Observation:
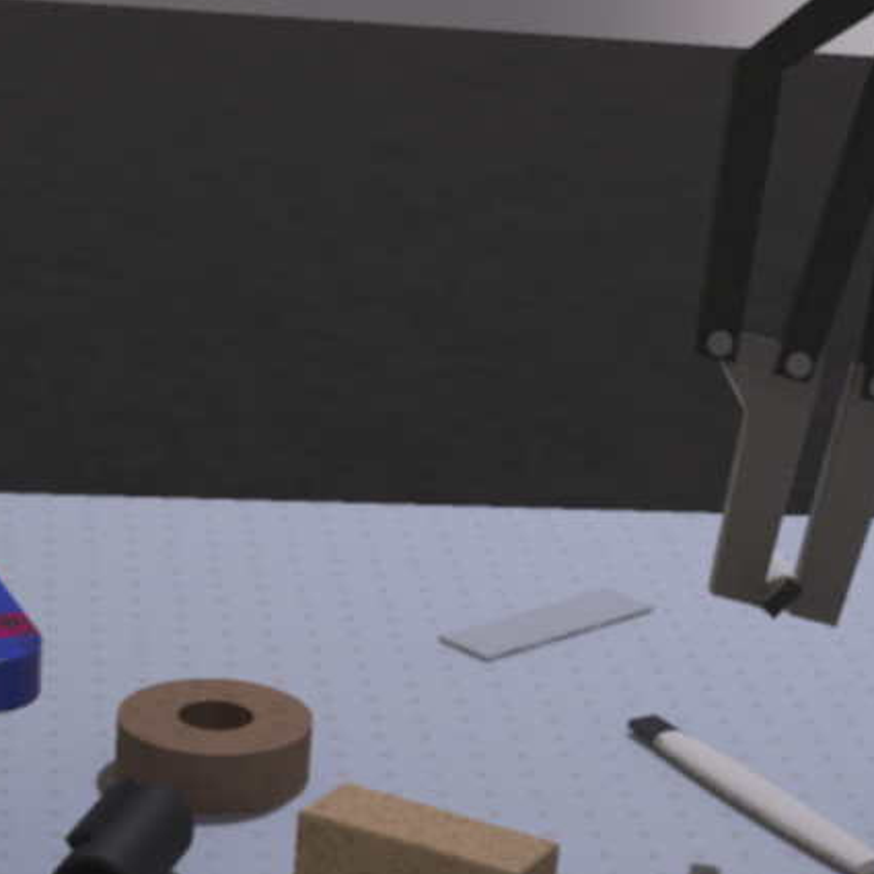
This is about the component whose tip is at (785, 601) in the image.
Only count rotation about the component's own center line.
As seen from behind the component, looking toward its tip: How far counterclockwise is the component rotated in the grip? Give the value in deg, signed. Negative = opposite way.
31
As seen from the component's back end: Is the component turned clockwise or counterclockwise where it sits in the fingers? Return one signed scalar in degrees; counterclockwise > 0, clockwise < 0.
31
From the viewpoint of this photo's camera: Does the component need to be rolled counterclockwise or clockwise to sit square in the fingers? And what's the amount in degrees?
31 deg counterclockwise
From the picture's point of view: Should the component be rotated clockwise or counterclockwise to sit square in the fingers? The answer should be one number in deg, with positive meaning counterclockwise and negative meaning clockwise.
31
